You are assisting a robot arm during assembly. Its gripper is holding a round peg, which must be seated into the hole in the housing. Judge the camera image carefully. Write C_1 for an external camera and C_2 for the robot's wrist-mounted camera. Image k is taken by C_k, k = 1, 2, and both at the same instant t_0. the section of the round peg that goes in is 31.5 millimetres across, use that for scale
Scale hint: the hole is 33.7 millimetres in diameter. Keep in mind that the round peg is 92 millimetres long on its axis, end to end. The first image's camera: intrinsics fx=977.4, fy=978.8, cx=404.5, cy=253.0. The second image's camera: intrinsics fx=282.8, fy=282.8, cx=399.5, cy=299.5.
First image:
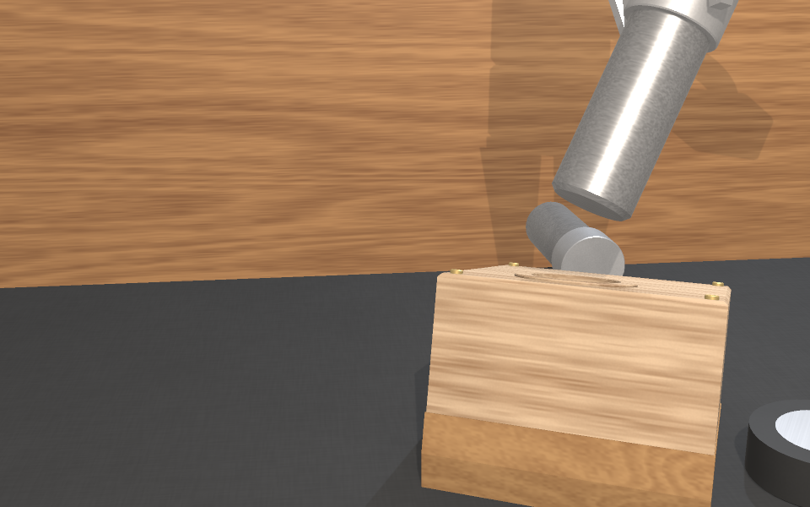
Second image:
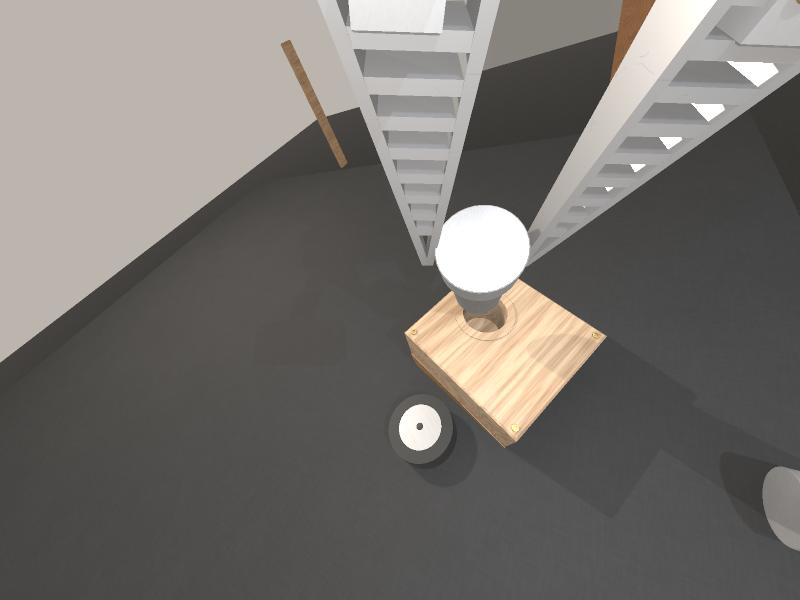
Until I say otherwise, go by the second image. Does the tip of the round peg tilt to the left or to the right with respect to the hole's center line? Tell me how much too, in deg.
0°
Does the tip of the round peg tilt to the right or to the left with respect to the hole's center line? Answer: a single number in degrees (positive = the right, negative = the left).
0
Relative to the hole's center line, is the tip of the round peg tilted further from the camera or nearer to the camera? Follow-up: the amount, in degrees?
21° further
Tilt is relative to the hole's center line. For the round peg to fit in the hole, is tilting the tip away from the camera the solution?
No
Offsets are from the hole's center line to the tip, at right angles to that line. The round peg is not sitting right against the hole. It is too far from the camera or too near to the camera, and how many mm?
Too far from the camera, by 0.7 mm.
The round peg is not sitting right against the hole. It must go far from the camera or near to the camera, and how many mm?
Near to the camera, by 0.7 mm.
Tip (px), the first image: [588, 205]
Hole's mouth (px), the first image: [575, 278]
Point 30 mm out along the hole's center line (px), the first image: [582, 198]
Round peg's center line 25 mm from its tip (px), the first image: [616, 144]
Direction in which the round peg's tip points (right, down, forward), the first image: [-0.42, 0.90, -0.04]
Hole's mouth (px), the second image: [484, 312]
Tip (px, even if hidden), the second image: [477, 291]
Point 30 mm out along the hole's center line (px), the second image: [489, 292]
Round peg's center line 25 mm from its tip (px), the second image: [478, 284]
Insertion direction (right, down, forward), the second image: [0.16, 0.50, 0.85]
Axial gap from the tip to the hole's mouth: 27.6 mm
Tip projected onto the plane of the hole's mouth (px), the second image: [475, 310]
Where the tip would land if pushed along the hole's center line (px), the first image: [582, 279]
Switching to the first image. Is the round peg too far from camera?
No
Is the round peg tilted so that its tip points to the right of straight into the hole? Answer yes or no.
no
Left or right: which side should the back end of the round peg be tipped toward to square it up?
Left
